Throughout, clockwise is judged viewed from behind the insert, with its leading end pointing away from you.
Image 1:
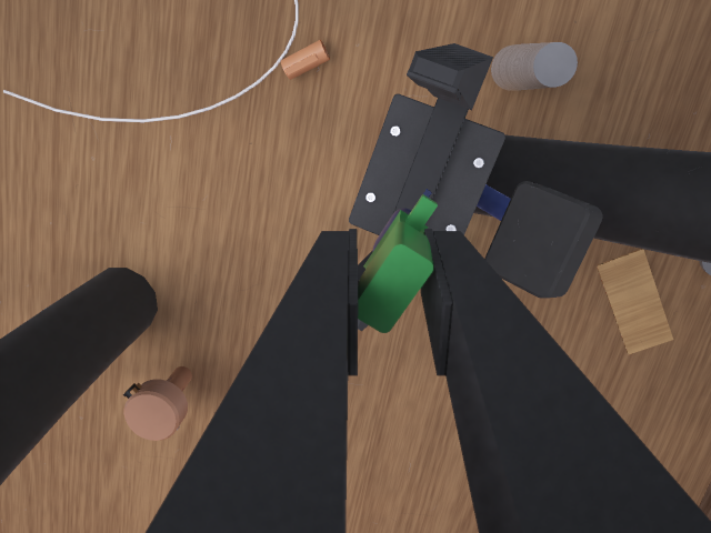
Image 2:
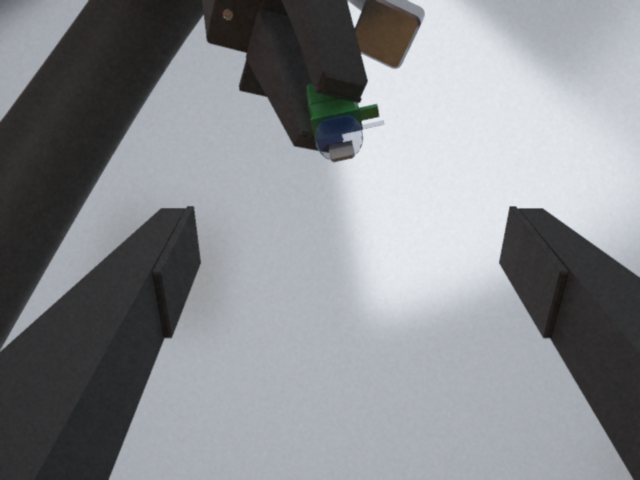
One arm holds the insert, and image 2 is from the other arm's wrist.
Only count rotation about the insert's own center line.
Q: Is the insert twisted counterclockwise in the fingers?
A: No
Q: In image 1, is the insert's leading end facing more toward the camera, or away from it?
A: Away
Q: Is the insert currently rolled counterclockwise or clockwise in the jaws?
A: Clockwise
